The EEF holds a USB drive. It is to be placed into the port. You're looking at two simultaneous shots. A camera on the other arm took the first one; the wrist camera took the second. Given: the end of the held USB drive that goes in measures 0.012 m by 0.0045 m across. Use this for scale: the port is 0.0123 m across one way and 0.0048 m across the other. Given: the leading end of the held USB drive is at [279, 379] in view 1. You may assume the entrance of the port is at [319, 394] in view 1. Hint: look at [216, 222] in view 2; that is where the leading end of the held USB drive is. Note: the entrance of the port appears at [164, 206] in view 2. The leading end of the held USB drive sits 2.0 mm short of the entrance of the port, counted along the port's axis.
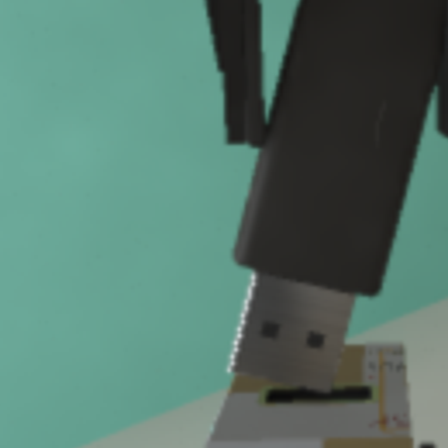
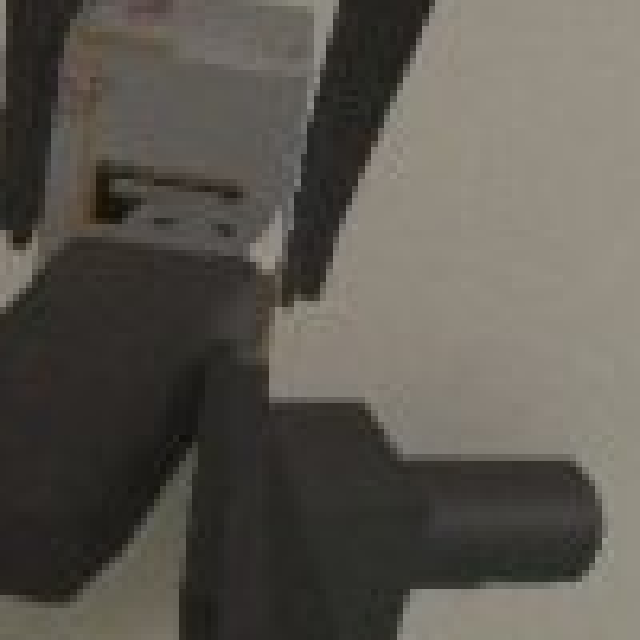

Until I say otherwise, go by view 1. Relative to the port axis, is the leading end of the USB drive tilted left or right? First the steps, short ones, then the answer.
Leading end at [279, 379]
30 mm back along its center line: [344, 129]
If it were straight, that would be at [270, 120]
The difference has a component of 74.1 px right
At about 8.93 px/mm, that's 74.1 / 8.93 = 8.3 mm
Its rear end leans asin(8.3 / 30) = 16° that way, so its leading end points left
Final answer: Left
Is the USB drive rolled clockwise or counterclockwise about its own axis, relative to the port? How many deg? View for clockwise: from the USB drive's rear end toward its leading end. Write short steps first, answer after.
Across its leading end, its midline runs from [228, 368] to [329, 389]
Matched to the port, that would run from [228, 366] to [329, 391]
So it's rolled about 8° counterclockwise
Final answer: Counterclockwise, 8°
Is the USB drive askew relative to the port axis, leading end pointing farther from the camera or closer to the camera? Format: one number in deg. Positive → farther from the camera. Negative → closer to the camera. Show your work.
If it were straight, the USB drive would be seen about 71° from end-on
It's seen about 79° from end-on
Its rear end leans 79 - 71 = 8° farther from the camera, so its leading end points closer to the camera
Final answer: -8
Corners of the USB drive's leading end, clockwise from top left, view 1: [227, 364], [327, 385], [331, 394], [228, 372]
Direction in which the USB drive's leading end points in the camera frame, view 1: [-0.25, 0.97, 0.02]
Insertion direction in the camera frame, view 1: [0.00, 0.98, 0.20]
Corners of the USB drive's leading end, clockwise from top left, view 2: [149, 190], [283, 207], [283, 256], [150, 237]
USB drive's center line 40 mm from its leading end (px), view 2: [17, 473]
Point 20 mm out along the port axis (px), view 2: [146, 288]
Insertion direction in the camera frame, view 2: [0.02, -0.20, 0.98]
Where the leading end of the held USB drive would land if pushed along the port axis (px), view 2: [216, 215]
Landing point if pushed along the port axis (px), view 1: [279, 395]
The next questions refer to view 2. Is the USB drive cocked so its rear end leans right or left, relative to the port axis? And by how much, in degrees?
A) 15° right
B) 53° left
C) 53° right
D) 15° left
D
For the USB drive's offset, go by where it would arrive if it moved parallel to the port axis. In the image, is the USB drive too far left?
No
